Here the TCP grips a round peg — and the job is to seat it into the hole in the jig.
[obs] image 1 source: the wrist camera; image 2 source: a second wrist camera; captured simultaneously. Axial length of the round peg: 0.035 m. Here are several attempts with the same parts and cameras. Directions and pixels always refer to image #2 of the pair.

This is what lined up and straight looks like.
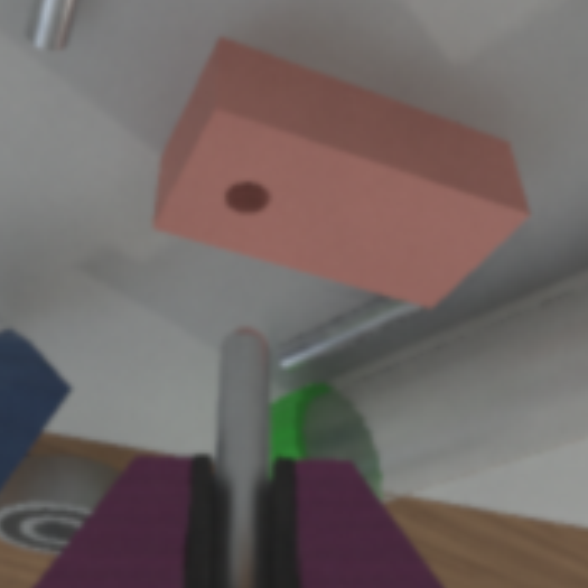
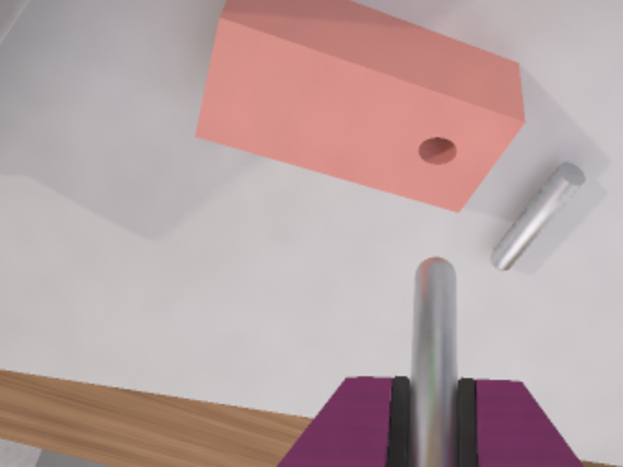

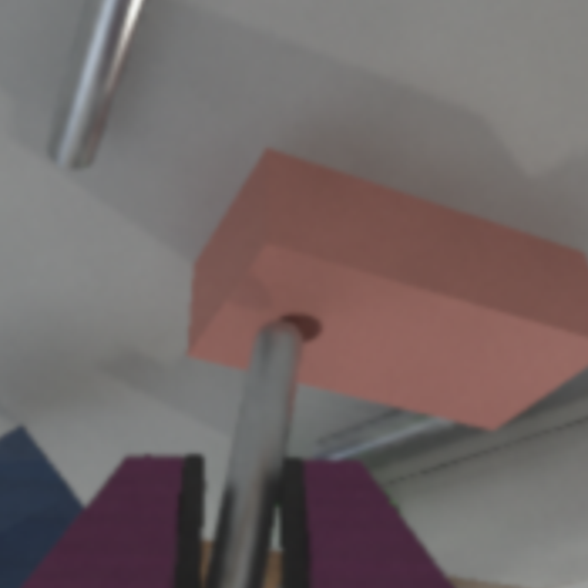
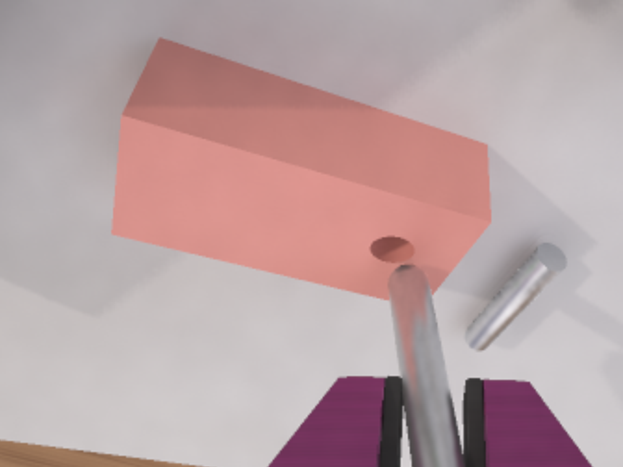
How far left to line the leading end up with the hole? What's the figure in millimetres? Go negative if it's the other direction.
2.2
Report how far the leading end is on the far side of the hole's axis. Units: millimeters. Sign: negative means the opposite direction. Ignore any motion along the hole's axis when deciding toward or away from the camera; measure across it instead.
2.9
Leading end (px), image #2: (405, 269)

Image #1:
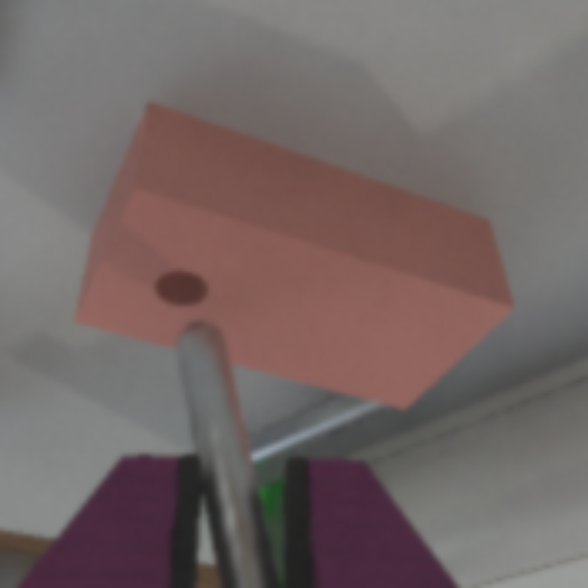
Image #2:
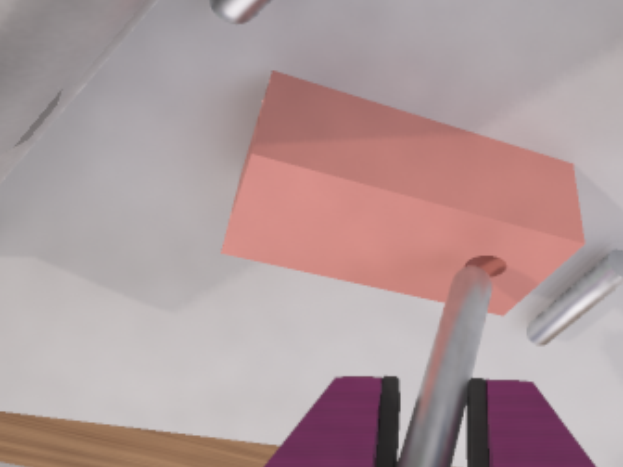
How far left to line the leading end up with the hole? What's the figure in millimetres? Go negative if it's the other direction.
-1.5
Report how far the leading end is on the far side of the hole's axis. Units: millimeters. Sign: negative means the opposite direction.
-3.3
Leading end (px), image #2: (475, 271)

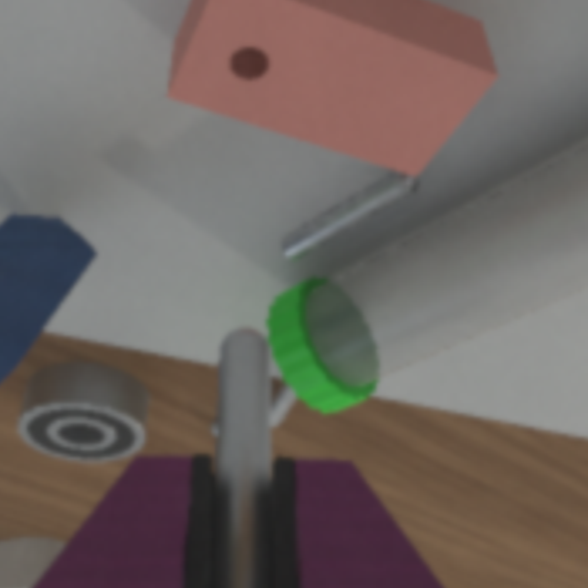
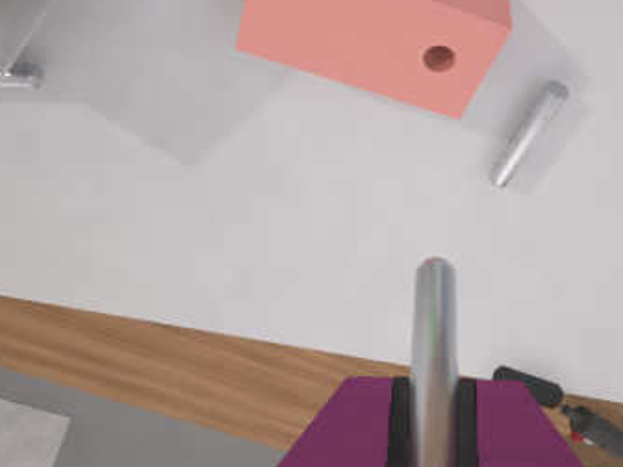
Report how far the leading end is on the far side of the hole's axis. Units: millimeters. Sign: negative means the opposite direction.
-2.1
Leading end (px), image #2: (435, 260)

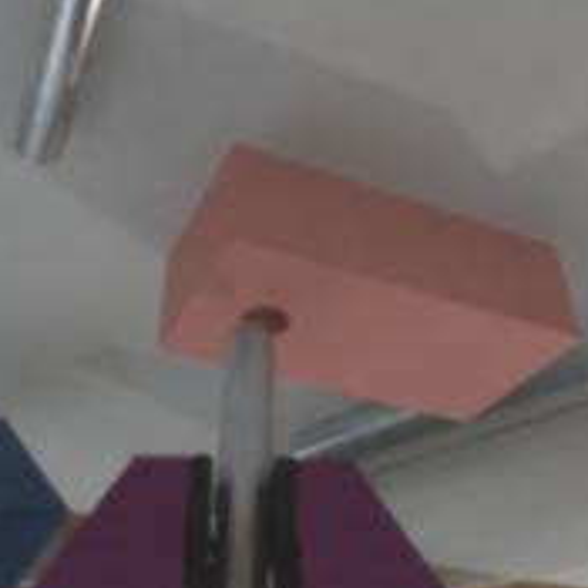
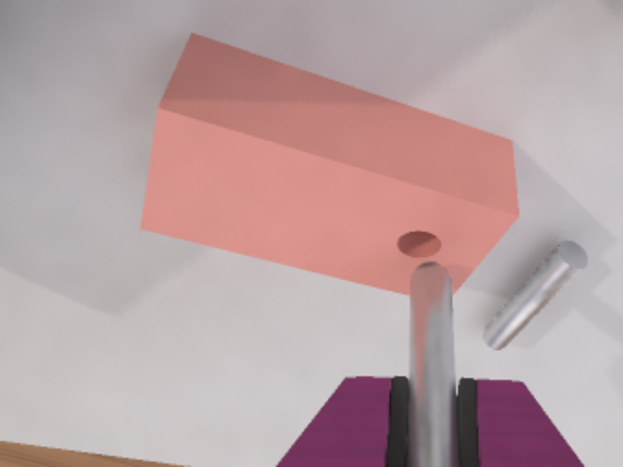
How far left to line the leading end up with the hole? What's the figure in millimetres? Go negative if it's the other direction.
1.8
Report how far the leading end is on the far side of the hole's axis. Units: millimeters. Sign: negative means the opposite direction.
2.6
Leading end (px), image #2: (430, 266)

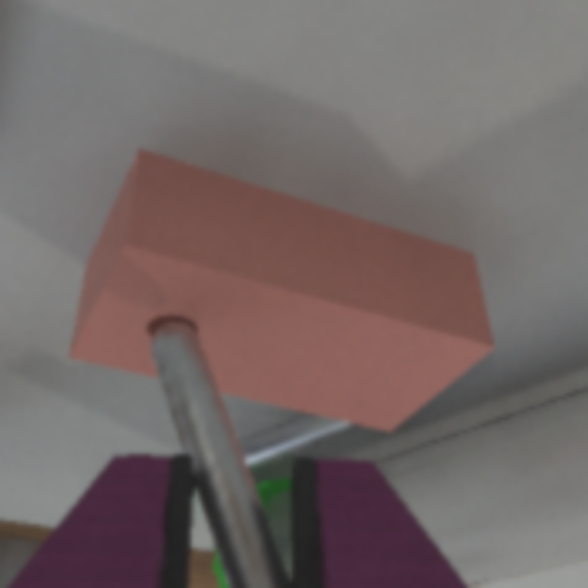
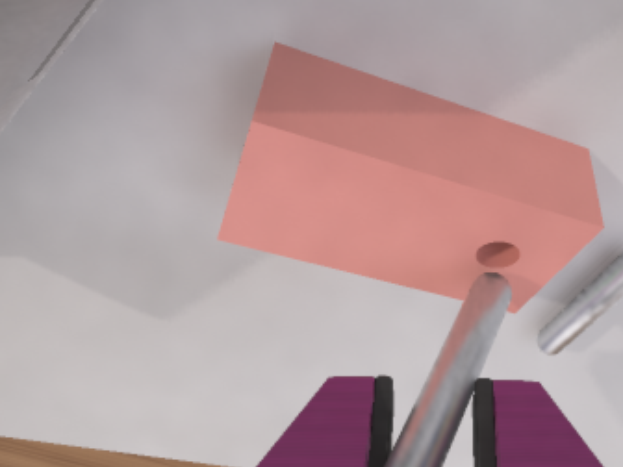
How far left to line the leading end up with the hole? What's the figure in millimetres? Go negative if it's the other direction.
-0.3
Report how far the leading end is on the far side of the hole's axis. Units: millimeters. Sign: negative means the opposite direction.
3.4
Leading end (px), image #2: (497, 278)
